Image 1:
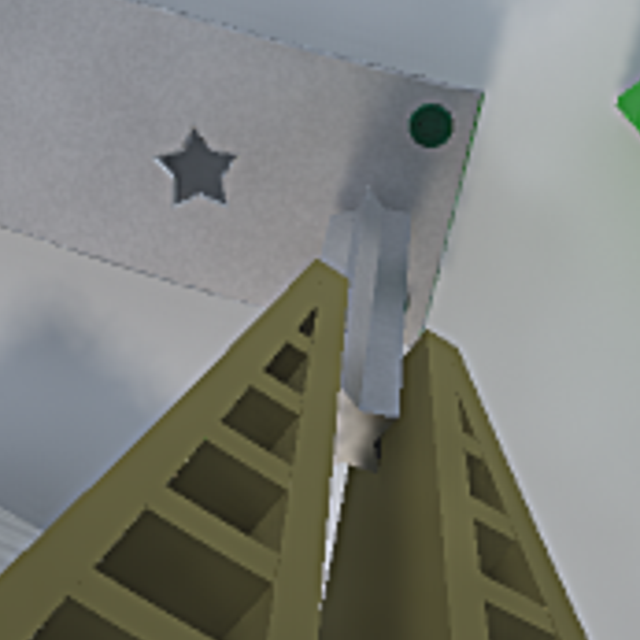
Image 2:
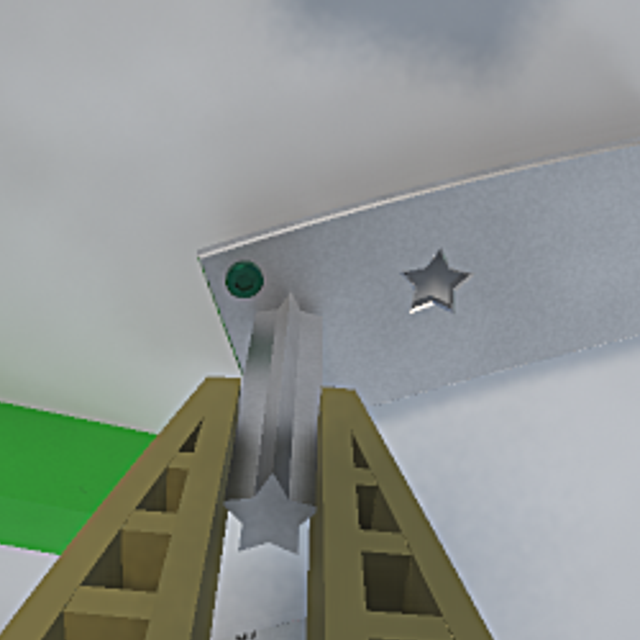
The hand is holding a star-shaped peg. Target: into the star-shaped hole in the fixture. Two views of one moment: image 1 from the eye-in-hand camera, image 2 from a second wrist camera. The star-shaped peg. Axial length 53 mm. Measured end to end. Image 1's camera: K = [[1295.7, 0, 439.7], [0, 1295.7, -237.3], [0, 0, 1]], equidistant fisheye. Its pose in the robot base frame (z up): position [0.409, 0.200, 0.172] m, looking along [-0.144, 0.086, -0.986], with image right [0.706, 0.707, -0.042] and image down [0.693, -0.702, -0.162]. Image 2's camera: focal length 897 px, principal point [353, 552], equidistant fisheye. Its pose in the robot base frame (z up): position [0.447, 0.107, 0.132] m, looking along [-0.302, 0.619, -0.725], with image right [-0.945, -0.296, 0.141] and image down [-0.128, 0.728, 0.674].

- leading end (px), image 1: [371, 226]
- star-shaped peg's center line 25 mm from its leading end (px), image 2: [281, 396]
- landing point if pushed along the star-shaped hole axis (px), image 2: [287, 321]
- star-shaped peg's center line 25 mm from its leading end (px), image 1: [359, 307]
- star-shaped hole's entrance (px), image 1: [196, 170]
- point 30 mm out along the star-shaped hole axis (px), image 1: [132, 211]
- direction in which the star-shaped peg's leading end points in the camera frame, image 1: [0.00, 0.00, 1.00]
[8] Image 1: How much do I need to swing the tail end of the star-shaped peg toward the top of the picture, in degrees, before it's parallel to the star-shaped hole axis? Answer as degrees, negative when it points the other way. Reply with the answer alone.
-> 9
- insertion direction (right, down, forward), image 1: [0.04, 0.16, 0.99]
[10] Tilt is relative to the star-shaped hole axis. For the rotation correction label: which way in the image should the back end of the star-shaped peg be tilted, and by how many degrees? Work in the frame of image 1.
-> Left, 2°
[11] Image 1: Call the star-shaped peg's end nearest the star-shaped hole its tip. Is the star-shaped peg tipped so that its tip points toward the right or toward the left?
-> Its tip points toward the left.
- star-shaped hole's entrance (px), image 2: [436, 284]
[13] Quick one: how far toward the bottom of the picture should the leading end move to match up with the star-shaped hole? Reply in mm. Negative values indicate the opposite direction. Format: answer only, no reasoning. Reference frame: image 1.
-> -6
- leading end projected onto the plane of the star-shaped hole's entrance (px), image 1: [372, 225]
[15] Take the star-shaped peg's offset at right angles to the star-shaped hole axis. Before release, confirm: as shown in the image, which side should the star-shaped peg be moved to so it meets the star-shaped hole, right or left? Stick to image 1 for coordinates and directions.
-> Left
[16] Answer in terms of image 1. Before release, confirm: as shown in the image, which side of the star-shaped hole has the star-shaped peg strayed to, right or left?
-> Right
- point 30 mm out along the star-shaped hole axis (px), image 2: [487, 389]
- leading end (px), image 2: [288, 324]
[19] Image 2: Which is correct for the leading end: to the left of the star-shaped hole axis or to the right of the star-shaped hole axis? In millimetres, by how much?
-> 23 mm left
